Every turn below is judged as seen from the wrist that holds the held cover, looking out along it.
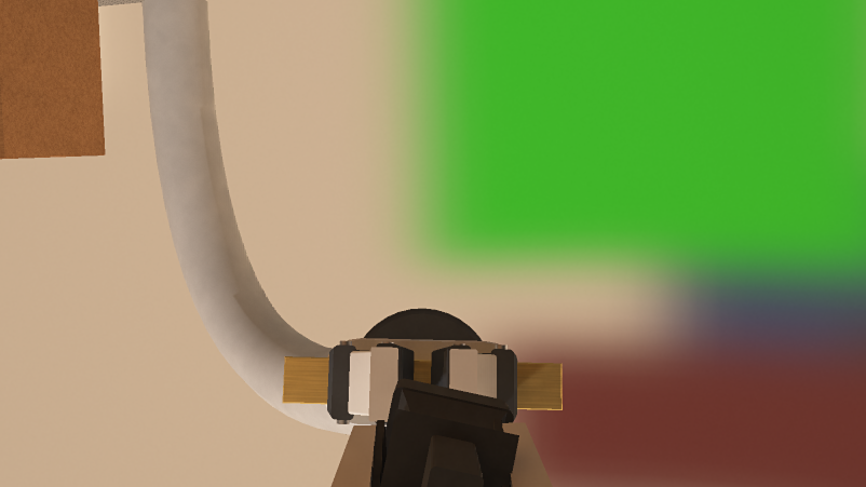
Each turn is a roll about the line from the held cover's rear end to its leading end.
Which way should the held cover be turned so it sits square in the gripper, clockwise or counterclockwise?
counterclockwise
